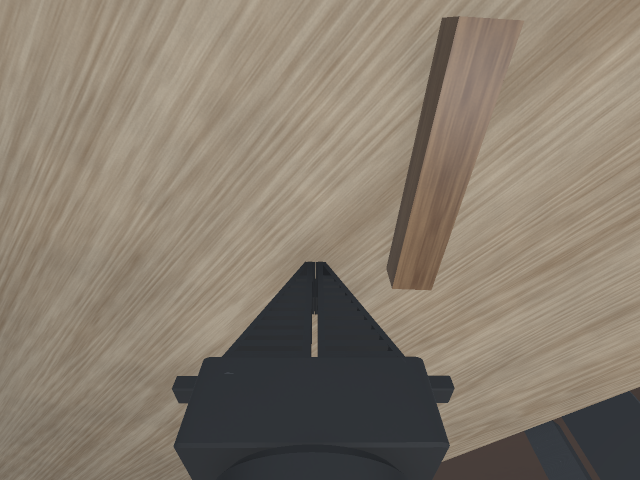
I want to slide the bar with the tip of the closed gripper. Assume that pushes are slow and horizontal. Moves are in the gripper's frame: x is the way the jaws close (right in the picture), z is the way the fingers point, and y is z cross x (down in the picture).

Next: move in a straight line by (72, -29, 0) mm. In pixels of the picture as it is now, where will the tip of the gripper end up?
(450, 227)

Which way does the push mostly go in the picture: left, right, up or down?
right

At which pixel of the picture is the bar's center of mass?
(435, 179)

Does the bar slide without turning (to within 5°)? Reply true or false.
false

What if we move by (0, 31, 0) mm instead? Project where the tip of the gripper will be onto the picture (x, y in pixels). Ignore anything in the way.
(315, 307)
